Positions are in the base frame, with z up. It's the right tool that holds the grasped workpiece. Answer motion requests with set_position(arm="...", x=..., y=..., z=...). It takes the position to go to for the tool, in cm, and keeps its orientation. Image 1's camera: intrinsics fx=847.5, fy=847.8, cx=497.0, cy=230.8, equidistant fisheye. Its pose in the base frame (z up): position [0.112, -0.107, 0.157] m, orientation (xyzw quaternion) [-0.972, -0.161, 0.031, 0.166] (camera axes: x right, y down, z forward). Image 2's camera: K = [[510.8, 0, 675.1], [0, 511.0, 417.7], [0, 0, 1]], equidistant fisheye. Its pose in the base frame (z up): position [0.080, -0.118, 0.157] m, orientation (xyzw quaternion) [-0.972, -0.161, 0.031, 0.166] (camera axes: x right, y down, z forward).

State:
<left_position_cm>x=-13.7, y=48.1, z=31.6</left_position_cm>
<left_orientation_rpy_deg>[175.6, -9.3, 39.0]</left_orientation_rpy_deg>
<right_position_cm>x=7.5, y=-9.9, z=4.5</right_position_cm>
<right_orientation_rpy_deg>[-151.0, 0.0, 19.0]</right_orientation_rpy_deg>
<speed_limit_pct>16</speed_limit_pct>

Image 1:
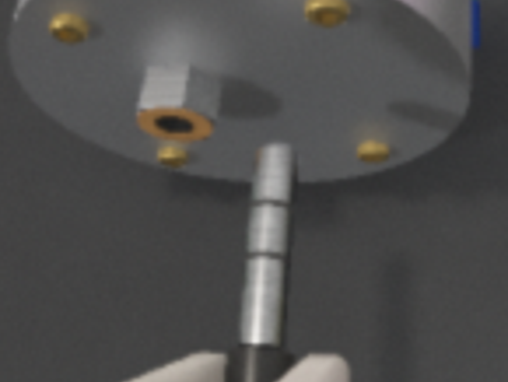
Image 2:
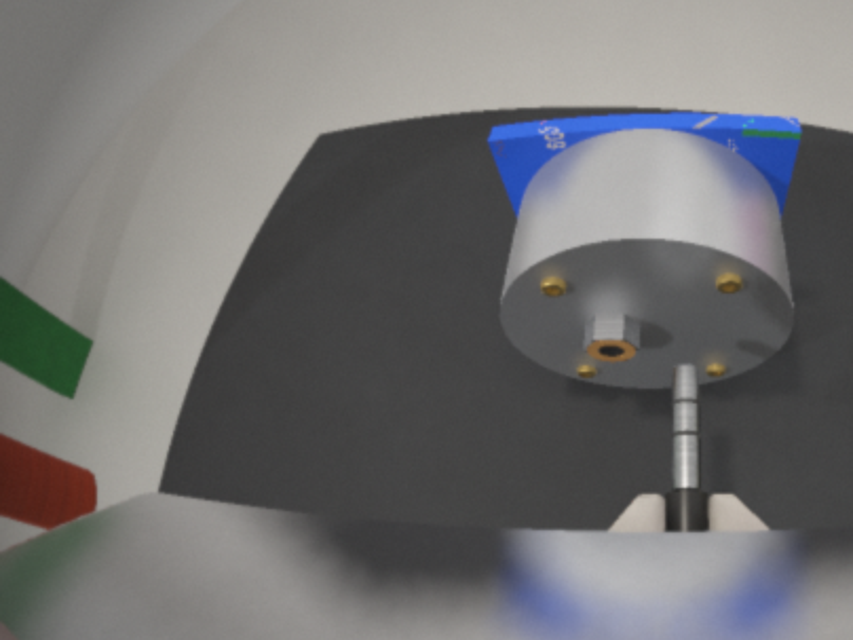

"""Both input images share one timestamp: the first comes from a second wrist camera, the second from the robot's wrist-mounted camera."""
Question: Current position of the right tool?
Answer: x=7.5, y=-9.9, z=4.5
